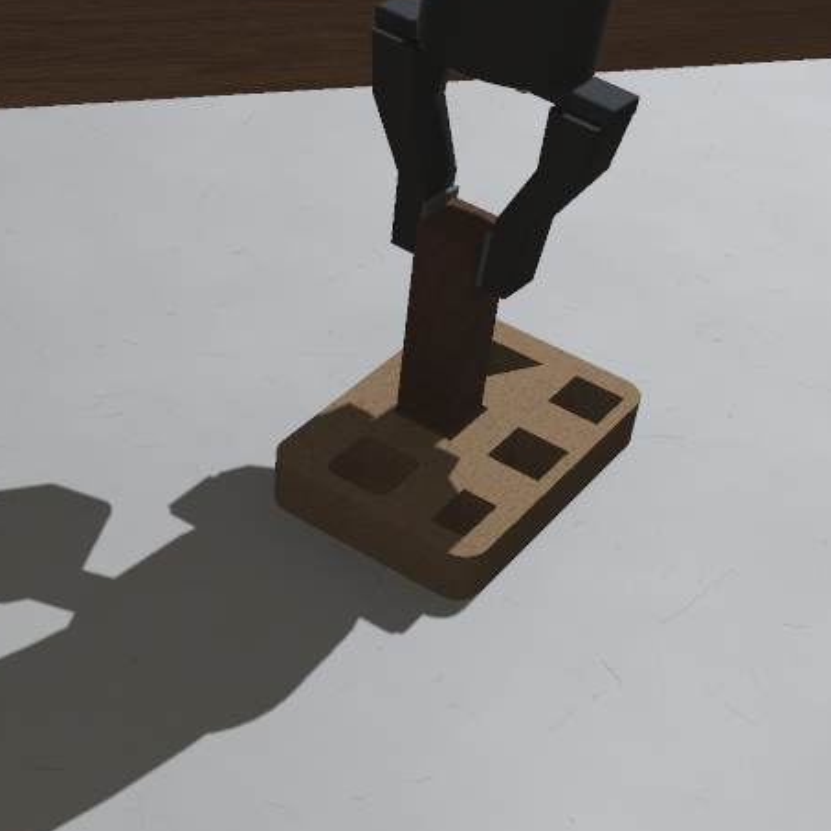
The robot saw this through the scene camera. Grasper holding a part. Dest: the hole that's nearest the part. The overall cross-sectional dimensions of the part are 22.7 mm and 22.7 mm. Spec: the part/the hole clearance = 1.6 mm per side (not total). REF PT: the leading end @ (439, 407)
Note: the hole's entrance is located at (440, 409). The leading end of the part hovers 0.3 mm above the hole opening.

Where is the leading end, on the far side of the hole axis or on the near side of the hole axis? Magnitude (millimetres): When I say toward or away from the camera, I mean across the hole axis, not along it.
Far side, 0.7 mm
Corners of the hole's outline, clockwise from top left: (391, 411), (431, 379), (488, 408), (450, 441)
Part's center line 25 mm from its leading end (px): (446, 351)
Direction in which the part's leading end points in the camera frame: [-0.11, 0.68, 0.72]
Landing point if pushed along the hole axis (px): (439, 408)
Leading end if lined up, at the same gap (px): (440, 409)
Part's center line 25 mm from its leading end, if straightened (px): (446, 351)
